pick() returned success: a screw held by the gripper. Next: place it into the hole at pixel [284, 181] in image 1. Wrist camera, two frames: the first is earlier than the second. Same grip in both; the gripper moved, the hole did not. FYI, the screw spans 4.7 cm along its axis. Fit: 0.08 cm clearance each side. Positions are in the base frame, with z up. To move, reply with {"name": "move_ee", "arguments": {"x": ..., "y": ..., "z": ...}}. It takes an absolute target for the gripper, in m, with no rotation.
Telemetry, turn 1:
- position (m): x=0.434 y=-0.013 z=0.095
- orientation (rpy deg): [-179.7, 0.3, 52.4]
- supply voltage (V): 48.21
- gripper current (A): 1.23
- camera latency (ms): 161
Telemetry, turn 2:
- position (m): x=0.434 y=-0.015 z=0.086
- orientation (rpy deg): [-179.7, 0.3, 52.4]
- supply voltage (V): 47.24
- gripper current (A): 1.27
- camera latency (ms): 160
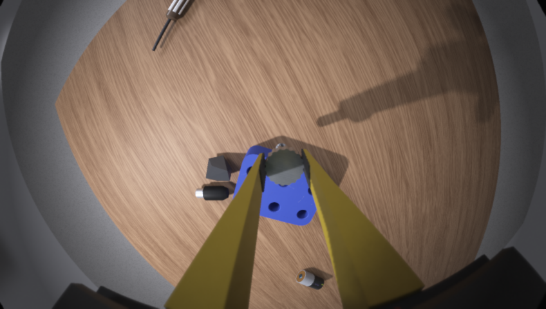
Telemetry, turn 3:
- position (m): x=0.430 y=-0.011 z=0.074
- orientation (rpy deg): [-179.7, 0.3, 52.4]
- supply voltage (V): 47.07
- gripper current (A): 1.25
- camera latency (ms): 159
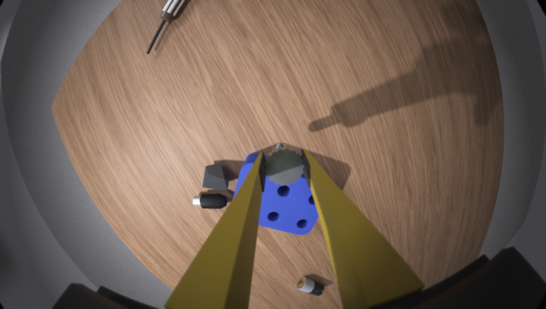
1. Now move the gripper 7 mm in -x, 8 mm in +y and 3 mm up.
{"name": "move_ee", "arguments": {"x": 0.423, "y": -0.003, "z": 0.077}}
